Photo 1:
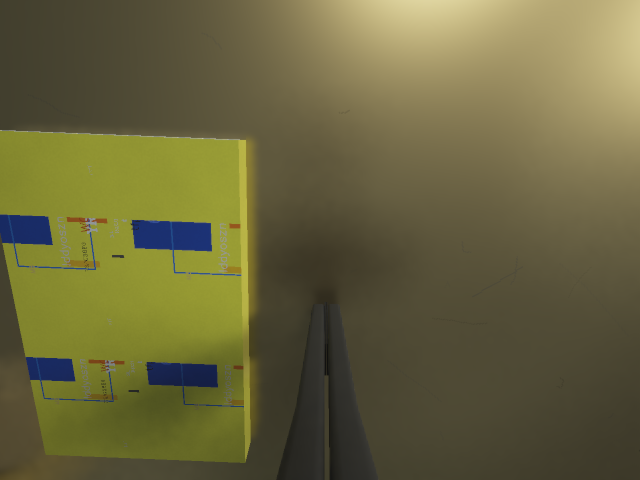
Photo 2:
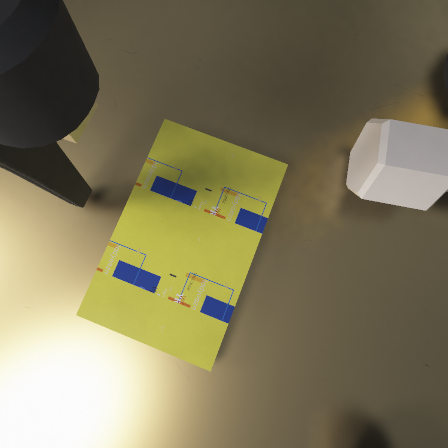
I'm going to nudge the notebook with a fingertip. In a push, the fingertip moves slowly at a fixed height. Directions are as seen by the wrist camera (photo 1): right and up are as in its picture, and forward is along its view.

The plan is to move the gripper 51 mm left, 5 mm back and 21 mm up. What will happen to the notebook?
It slides, and turns counterclockwise by about 10° (seen from above).
